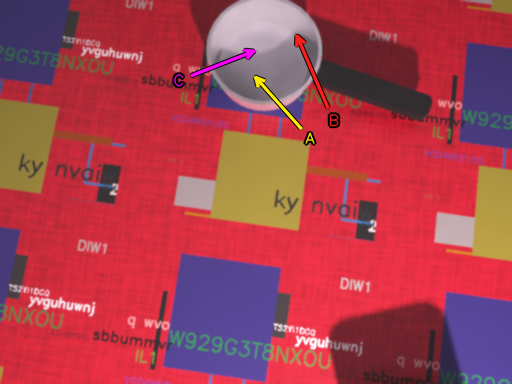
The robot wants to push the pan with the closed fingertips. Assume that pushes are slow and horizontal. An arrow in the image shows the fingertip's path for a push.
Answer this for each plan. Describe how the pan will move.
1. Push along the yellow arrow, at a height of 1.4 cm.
It slides, and turns clockwise by about 30° (seen from above).
